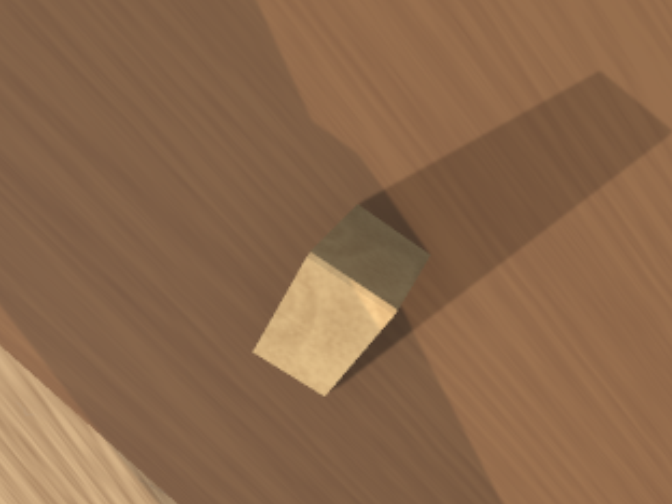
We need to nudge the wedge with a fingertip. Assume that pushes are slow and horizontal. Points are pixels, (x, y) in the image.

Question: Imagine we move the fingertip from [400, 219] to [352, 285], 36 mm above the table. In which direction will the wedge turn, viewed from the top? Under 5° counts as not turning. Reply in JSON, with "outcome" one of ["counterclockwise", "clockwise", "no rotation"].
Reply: {"outcome": "no rotation"}
